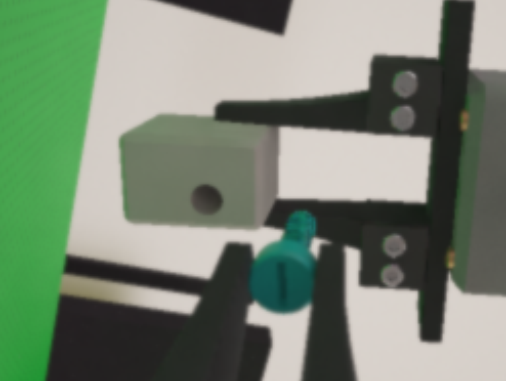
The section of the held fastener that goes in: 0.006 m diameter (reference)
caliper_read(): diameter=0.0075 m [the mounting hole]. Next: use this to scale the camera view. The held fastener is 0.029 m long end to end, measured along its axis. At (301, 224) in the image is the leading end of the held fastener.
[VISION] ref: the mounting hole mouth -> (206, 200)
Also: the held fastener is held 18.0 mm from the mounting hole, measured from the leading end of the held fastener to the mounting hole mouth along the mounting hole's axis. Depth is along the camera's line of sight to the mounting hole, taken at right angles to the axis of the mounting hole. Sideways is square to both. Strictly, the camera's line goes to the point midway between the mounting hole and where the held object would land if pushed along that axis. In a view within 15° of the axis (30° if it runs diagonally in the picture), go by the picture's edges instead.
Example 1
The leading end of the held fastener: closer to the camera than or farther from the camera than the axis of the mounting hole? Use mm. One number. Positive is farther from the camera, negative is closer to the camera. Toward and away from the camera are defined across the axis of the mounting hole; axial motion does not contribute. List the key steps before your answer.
Tip at (301, 224), mounting hole at (206, 200)
Gap along the axis ≈ 18.0 mm
Pushed straight in, it lands at (310, 198)
Its miss has a component of 53.1 px closer to the camera
Scale that way ≈ 4.1 px/mm
Offset = 53.1 / 4.1 = 13.0 mm
Answer: -13.0
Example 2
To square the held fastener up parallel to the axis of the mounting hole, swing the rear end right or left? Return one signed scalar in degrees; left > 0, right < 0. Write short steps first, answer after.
Tip at (301, 224)
20 mm back along its center line: (289, 262)
If it were straight, that would be at (289, 262)
The difference has a component of 0.0 px left
At about 5.73 px/mm, that's 0.0 / 5.73 = 0.0 mm
Its rear end leans asin(0.0 / 20) = 0° that way
Answer: 0
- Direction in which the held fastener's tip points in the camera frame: [0.03, -0.30, 0.95]
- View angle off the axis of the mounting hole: 22 degrees
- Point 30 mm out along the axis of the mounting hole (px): (166, 247)
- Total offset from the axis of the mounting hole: 24.0 mm
